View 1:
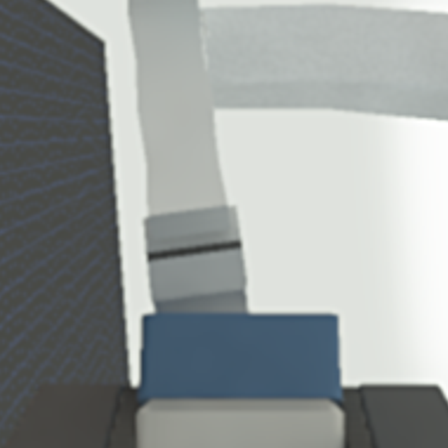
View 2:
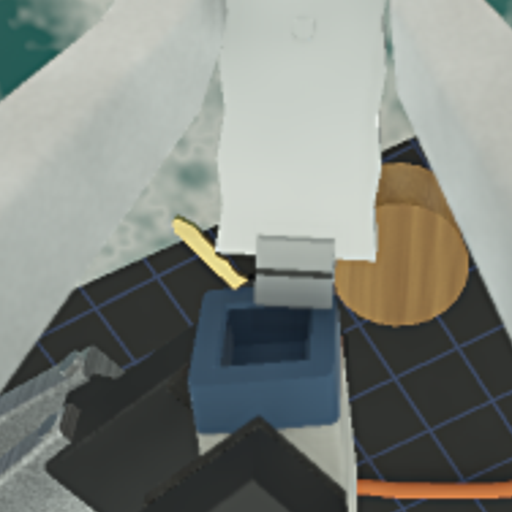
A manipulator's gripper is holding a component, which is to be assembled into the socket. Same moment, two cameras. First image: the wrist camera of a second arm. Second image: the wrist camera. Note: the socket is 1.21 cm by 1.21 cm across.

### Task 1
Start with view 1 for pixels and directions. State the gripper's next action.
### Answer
Tilt the component's back end 7 degrees right and 8 degrees to the near side, pivoting on its tip. Move the component 4 mm right and 5 mm to the near side. Then push it straight in.
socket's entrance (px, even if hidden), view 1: [240, 335]
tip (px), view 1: [203, 313]
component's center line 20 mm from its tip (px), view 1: [185, 164]
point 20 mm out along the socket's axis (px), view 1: [240, 167]
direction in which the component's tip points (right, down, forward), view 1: [0.13, 0.86, -0.49]
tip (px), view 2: [296, 287]
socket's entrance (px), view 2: [265, 330]
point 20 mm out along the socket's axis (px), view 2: [248, 213]
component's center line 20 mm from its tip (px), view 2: [301, 161]
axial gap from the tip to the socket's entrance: 4 mm
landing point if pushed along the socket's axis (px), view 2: [299, 308]
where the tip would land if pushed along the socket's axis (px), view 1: [202, 345]
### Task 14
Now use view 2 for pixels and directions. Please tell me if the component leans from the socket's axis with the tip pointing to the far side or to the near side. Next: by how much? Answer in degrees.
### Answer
6 degrees to the near side
